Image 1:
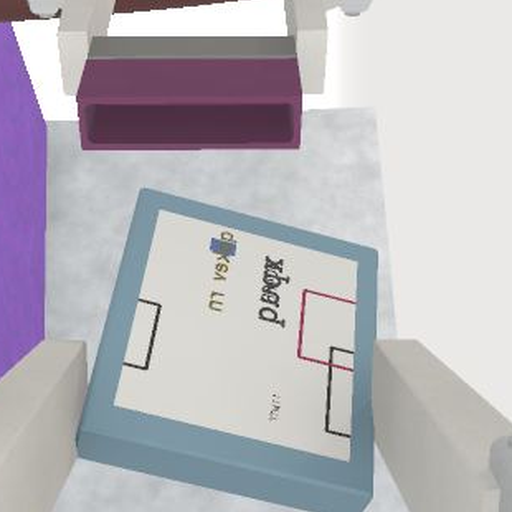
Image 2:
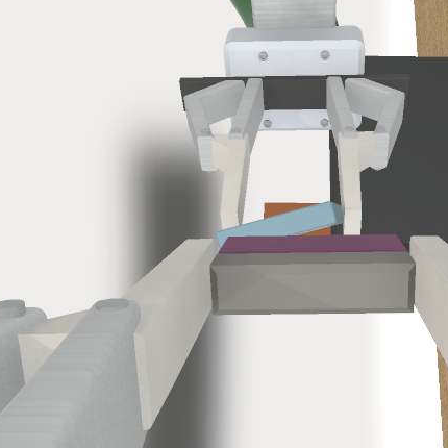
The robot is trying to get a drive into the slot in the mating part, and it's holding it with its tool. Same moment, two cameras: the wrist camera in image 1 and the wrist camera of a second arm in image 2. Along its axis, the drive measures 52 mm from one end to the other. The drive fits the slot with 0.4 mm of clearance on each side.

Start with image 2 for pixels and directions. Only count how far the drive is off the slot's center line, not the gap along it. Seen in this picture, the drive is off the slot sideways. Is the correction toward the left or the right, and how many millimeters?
Toward the right, 13.1 mm

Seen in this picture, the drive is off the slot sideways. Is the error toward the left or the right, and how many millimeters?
Toward the left, 13.1 mm

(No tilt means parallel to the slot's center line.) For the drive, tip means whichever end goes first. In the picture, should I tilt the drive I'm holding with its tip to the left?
No

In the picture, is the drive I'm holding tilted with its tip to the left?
Yes

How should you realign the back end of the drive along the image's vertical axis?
Tilt it up

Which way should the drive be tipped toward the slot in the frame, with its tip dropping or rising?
dropping
